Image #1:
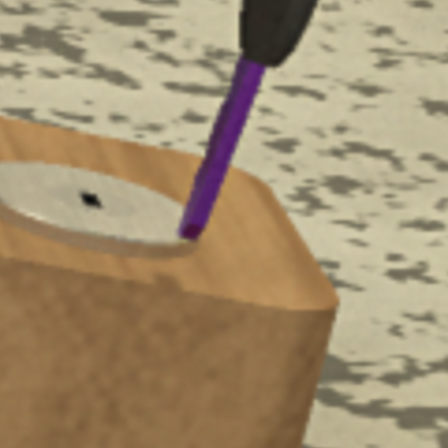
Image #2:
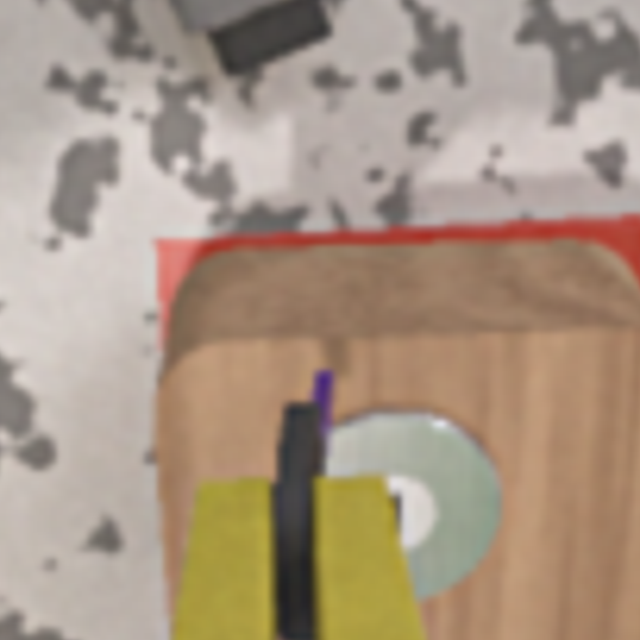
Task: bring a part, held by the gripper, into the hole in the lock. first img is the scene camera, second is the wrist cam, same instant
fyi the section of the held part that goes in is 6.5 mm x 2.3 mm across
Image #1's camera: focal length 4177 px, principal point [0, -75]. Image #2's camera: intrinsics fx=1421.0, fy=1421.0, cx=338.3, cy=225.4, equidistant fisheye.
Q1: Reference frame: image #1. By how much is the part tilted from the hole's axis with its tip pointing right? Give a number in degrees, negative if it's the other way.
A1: -7
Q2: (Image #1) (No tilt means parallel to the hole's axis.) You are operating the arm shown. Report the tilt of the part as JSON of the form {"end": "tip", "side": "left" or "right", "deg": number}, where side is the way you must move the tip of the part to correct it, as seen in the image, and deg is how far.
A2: {"end": "tip", "side": "right", "deg": 7}
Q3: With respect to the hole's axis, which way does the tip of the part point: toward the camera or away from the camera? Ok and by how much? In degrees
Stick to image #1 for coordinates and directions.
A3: 2 degrees away
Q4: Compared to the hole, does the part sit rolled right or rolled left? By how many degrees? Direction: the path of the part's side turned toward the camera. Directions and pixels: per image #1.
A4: Can't tell exactly from this view: probably between 15 degrees left and 20 degrees right. A closer look or another angle would help.
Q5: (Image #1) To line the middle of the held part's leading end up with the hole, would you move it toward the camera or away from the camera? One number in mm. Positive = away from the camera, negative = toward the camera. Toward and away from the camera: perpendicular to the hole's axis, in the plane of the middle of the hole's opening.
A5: 19.5
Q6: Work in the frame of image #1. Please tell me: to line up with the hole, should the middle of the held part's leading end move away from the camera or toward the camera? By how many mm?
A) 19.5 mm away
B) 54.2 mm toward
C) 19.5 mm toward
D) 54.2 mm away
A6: A
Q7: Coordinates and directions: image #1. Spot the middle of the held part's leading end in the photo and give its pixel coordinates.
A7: [185, 237]
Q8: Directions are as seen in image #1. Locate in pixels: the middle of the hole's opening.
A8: [90, 200]
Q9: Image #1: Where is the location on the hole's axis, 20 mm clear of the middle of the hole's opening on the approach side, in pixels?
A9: [125, 60]
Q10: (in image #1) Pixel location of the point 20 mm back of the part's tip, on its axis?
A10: [239, 97]
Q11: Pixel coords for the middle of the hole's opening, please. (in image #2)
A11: [391, 514]
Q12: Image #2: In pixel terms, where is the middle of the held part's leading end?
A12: [327, 385]
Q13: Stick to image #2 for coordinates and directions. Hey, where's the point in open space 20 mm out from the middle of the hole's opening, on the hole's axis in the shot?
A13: [403, 593]
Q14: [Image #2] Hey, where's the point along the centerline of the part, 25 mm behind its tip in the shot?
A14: [311, 469]
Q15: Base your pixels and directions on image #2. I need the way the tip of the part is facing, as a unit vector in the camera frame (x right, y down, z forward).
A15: [0.06, -0.28, 0.96]
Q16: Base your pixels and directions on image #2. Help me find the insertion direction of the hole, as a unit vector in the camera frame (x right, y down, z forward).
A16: [-0.04, -0.32, 0.94]
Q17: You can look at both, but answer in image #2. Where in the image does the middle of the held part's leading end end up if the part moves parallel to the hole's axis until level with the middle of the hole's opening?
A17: [326, 374]
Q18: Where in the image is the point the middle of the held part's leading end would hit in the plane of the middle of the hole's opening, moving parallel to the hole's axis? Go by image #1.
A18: [179, 262]
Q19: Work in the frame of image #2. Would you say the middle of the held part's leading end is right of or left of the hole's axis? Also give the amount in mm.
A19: 6.5 mm left
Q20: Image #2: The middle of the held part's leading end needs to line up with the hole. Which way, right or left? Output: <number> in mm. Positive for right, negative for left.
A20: 6.5
